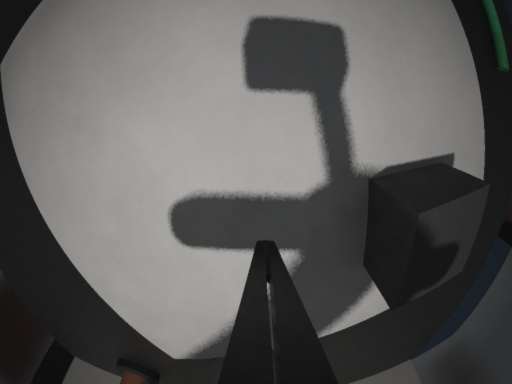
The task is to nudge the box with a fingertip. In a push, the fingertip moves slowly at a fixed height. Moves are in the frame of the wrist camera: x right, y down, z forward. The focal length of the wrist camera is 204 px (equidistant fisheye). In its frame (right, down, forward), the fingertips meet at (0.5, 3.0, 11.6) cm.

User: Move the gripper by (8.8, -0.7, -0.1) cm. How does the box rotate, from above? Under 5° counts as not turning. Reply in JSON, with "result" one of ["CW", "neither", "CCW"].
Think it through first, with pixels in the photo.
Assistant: The push goes from (265, 244) to (393, 225).
In the photo, it goes mostly right.
The center of mass is at (425, 231). Projected to the push's height, it's at (414, 222).
The push's line passes through the center of mass.
Pushing right, through the center of mass, slides it with almost no turn.
Answer: {"result": "neither"}
